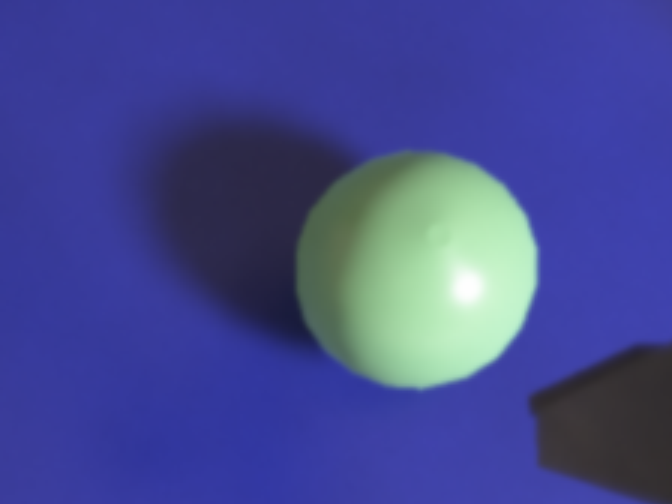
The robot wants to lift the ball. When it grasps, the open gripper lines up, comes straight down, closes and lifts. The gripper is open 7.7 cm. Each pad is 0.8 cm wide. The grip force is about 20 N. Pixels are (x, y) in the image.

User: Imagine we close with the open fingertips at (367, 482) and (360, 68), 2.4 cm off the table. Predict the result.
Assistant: It's held firmly, and lifts cleanly.
